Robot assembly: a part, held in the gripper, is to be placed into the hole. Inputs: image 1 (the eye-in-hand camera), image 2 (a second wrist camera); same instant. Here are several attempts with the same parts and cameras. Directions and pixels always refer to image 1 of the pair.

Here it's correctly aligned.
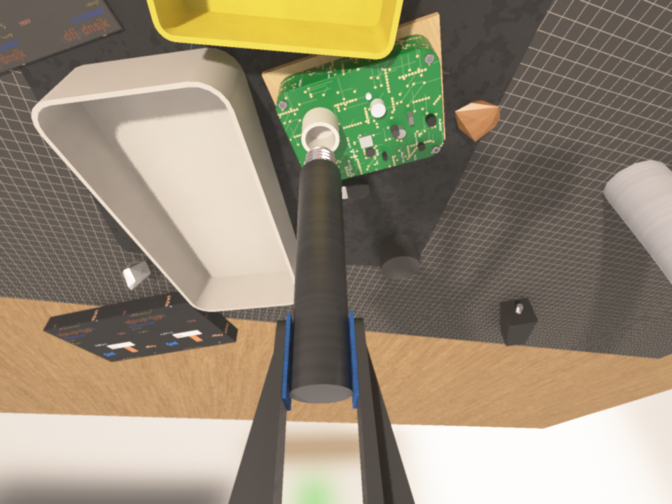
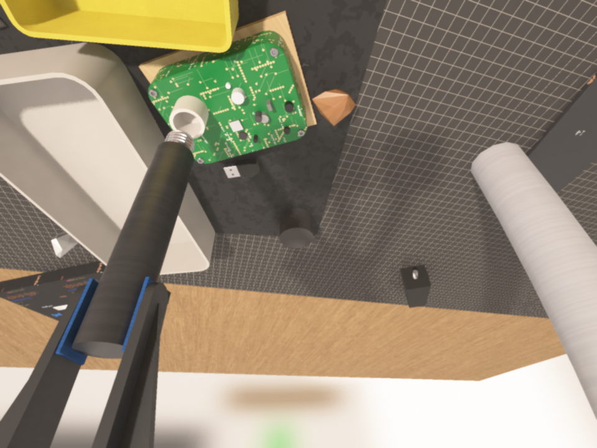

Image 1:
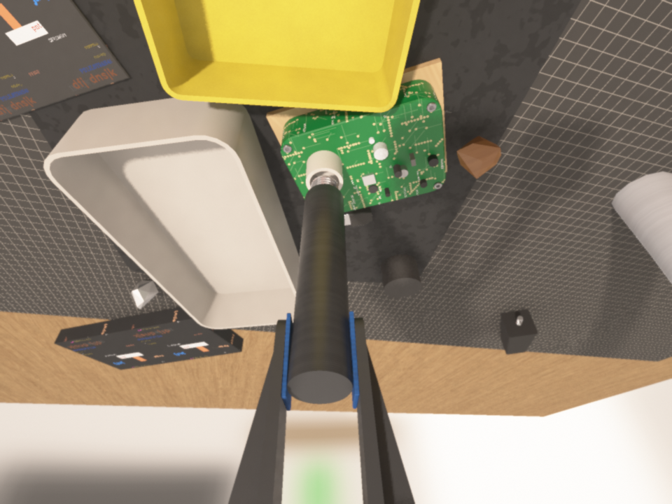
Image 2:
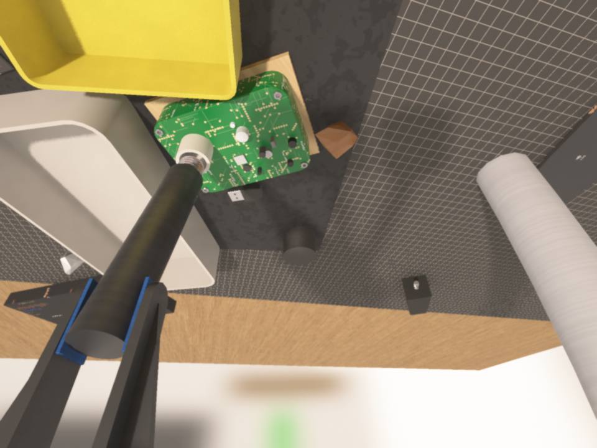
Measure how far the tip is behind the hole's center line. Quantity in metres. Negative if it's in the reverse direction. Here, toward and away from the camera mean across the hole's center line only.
0.000

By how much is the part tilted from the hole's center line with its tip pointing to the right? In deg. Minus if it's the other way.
+1

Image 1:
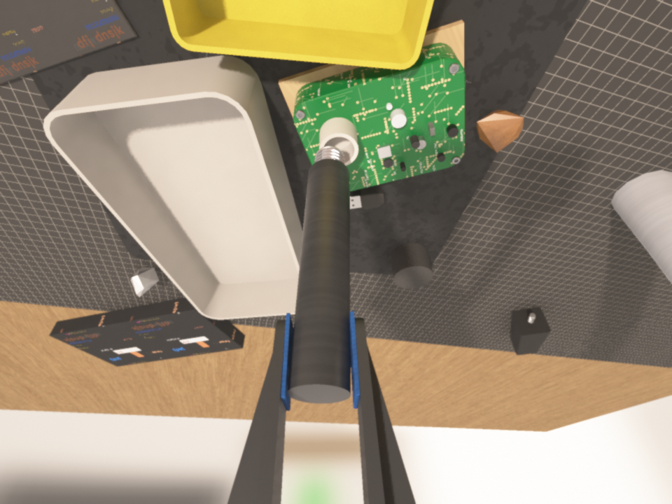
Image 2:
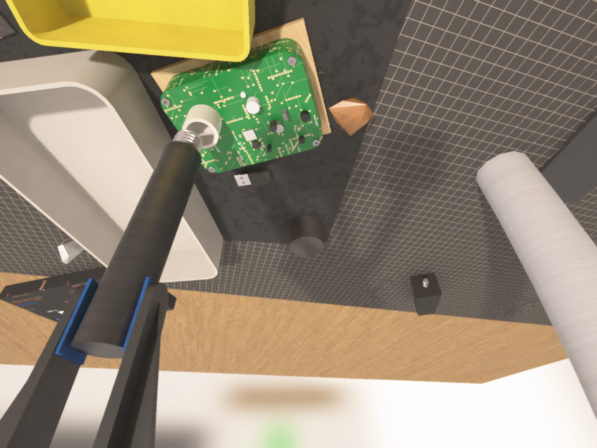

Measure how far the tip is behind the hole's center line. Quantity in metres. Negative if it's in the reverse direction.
-0.001

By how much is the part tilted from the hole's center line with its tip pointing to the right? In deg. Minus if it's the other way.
+2

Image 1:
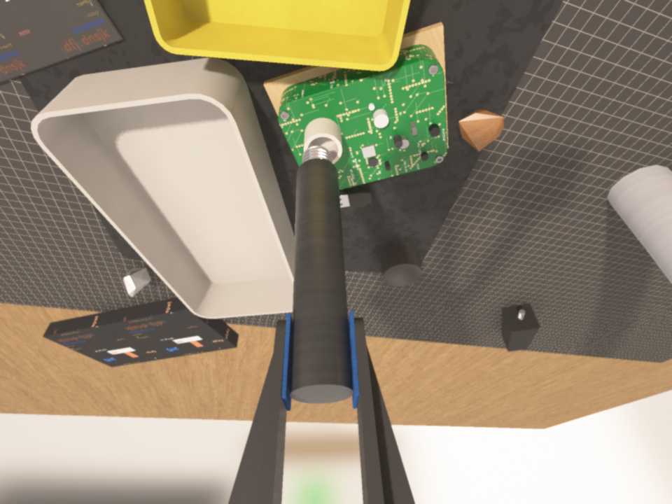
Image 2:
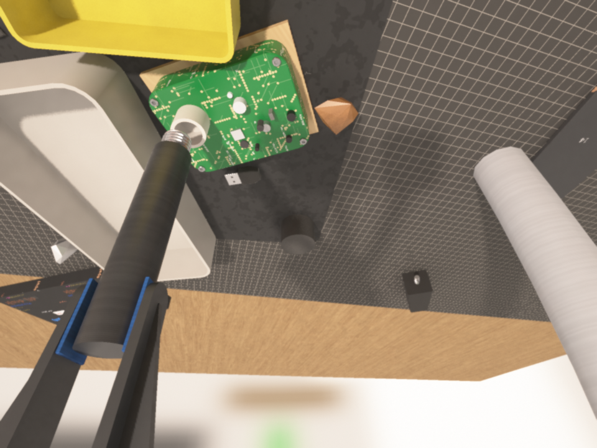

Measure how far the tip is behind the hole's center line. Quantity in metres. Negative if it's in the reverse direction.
-0.003

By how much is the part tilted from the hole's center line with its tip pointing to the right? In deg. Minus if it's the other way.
-1

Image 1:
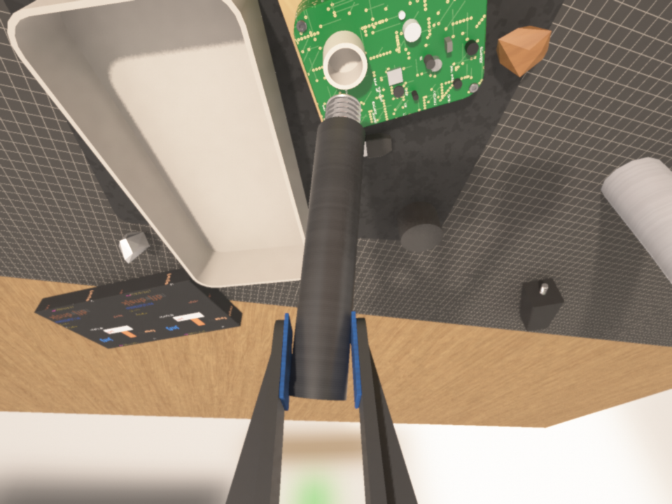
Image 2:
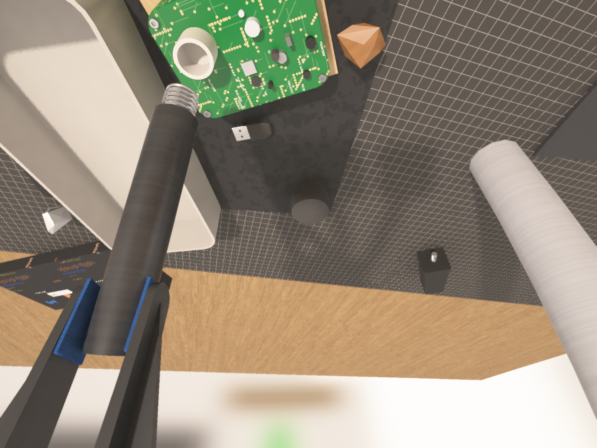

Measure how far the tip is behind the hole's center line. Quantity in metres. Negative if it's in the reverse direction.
+0.005

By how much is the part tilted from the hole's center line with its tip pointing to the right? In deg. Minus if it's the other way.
+9
